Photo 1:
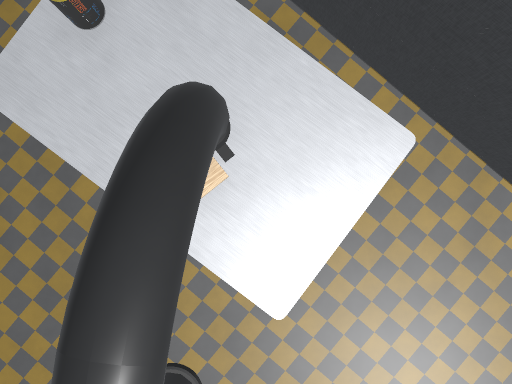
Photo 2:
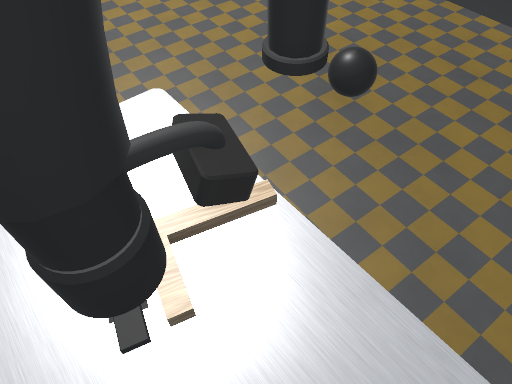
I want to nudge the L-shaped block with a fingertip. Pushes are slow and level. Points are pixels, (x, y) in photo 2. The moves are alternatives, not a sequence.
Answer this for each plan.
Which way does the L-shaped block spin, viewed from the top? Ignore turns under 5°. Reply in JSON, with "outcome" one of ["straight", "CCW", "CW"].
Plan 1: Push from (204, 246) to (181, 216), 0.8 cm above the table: {"outcome": "straight"}
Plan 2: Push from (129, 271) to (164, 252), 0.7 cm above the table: {"outcome": "straight"}
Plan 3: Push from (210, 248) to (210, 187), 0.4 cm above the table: {"outcome": "CCW"}
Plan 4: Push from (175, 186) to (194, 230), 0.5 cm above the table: {"outcome": "straight"}
